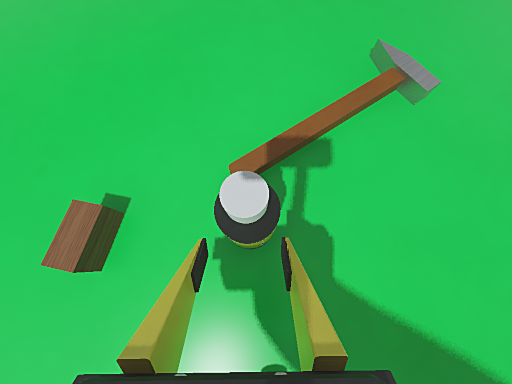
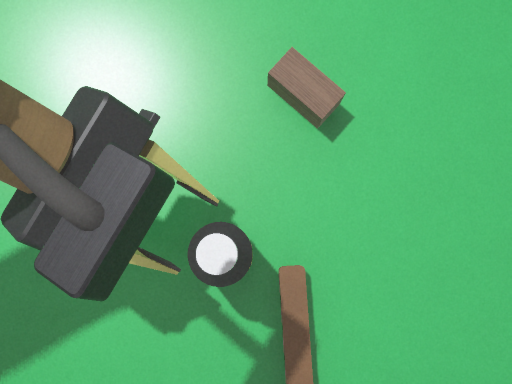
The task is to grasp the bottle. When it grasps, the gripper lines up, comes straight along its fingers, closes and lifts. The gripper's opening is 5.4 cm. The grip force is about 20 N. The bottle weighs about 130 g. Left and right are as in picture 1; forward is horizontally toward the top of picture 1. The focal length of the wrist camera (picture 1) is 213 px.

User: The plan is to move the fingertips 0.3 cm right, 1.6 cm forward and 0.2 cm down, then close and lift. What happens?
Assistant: It's held firmly, and lifts cleanly.
